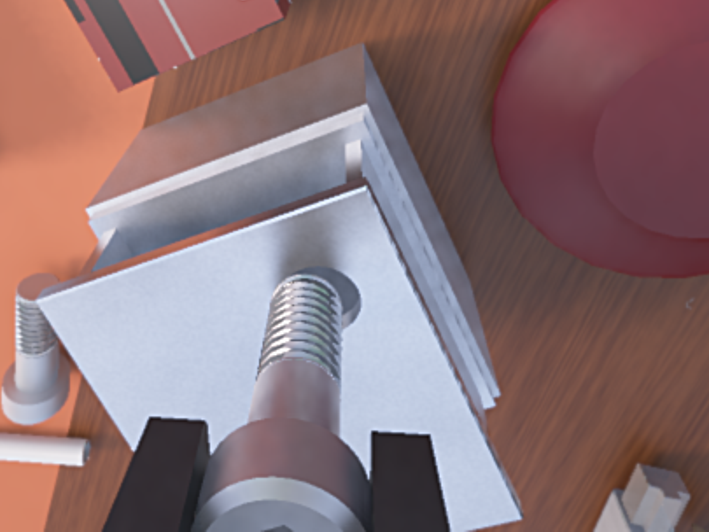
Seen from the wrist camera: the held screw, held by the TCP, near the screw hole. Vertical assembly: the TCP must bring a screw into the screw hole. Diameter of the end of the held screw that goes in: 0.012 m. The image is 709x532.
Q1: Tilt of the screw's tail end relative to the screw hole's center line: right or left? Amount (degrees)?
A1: left, 1°

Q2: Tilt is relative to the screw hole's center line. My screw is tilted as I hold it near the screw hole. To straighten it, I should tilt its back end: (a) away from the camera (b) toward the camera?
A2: a
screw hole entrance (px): (320, 300)
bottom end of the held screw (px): (306, 305)
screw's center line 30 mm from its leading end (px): (289, 472)

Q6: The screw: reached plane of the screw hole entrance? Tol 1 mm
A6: yes
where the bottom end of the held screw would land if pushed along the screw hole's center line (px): (306, 301)
